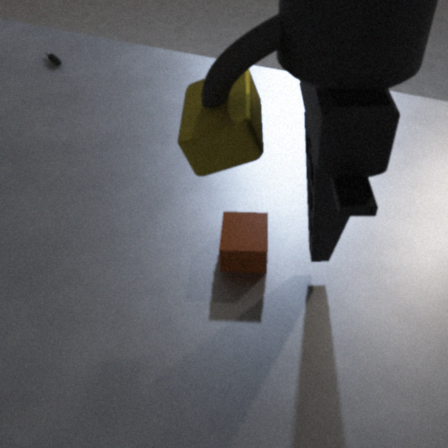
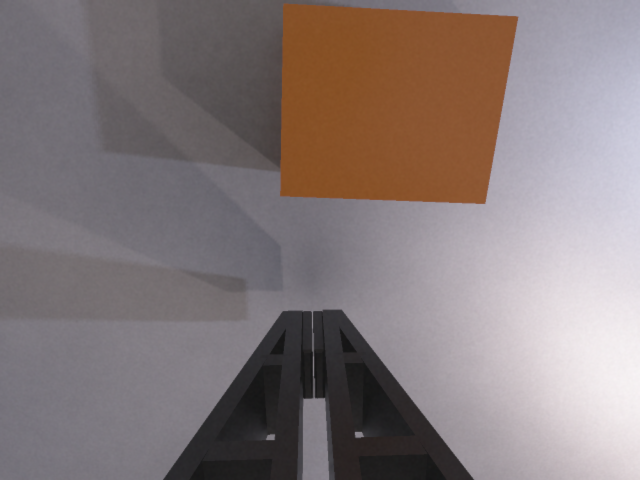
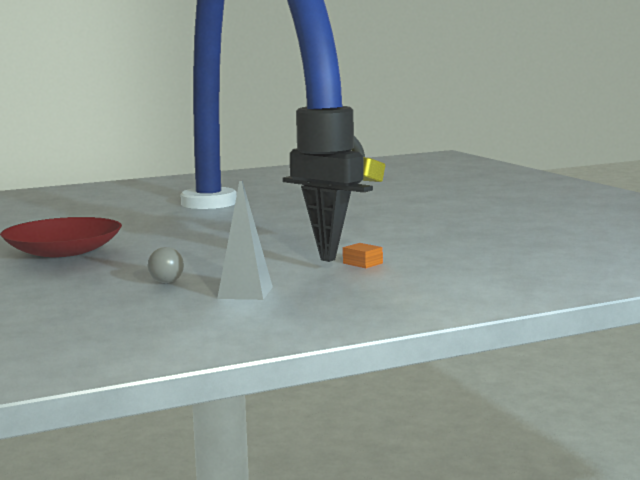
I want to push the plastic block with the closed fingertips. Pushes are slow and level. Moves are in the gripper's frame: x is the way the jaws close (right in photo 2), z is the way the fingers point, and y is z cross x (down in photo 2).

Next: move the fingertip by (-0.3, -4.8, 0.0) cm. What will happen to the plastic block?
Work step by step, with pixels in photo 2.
The push goes from (312, 332) to (292, 108).
In photo 2, it goes mostly up.
The center of mass is at (382, 107).
The push's line passes left of the center of mass.
Pushing up, left of the center of mass, turns it clockwise.
Answer: It slides, and turns clockwise by about 35° (seen from above).
